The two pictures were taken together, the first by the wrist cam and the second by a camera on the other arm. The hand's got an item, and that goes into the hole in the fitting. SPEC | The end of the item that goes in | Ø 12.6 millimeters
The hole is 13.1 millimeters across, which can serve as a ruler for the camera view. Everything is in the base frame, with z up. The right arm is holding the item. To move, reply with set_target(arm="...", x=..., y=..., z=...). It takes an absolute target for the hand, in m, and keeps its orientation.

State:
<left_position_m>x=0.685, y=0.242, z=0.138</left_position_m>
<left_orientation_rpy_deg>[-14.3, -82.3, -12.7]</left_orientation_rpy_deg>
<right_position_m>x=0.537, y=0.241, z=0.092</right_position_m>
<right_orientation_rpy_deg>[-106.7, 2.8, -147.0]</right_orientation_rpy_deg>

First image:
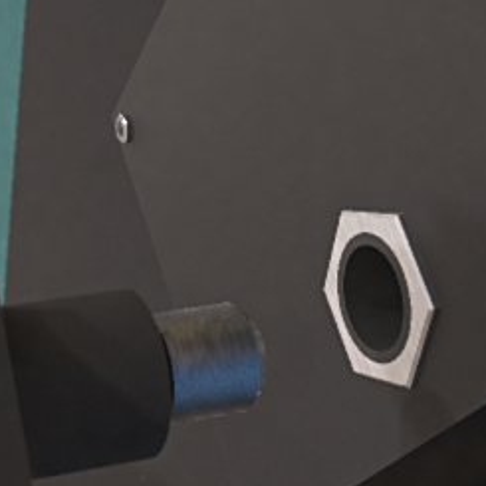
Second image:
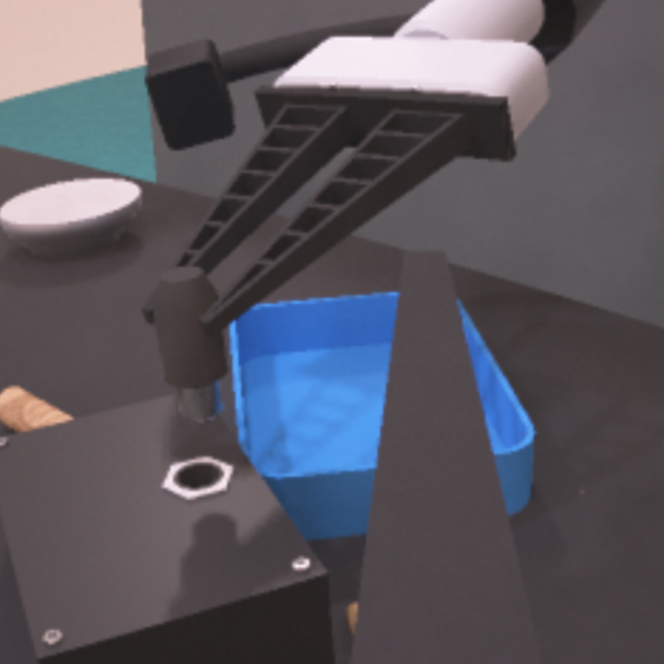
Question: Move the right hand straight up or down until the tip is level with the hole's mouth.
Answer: set_target(arm="right", x=0.537, y=0.241, z=0.073)
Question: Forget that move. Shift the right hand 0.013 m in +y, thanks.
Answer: set_target(arm="right", x=0.537, y=0.254, z=0.092)
